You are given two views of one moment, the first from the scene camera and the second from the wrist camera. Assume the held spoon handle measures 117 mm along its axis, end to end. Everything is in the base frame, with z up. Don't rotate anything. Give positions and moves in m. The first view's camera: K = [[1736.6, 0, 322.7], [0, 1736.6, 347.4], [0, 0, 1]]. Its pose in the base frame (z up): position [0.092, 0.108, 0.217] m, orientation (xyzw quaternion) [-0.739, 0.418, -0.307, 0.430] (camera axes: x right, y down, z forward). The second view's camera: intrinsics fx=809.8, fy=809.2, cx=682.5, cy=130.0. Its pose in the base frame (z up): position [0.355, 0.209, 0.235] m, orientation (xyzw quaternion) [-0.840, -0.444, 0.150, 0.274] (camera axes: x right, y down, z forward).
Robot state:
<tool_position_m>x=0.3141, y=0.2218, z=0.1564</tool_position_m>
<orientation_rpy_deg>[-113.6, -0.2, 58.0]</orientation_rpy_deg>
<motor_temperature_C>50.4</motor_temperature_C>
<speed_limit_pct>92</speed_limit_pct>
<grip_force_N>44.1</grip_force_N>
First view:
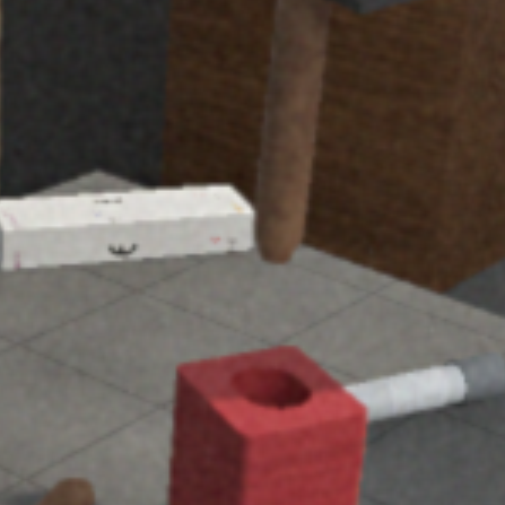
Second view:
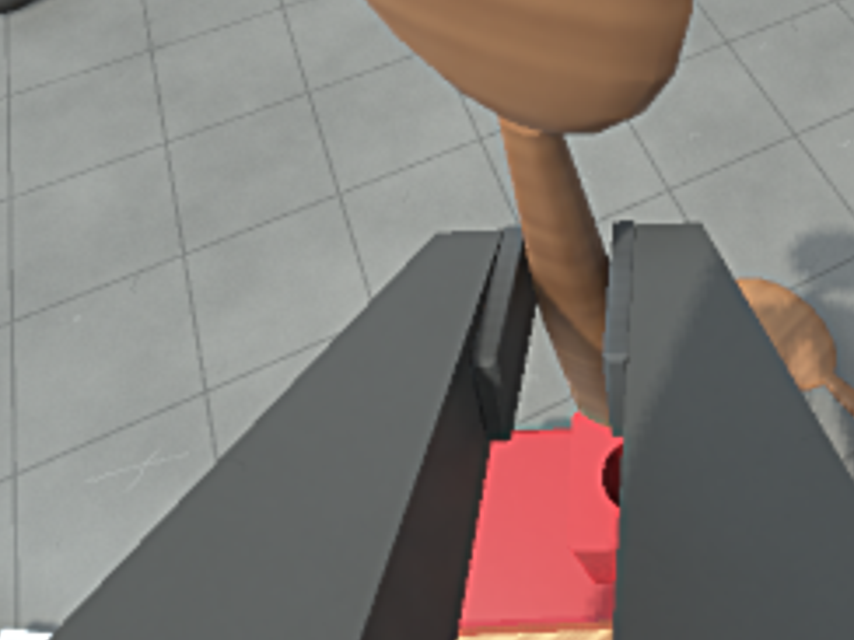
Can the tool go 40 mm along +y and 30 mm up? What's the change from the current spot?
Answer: x=0.0000, y=0.0400, z=0.0300
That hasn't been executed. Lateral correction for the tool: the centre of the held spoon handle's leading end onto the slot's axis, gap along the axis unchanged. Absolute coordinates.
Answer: x=0.3194, y=0.2229, z=0.1564
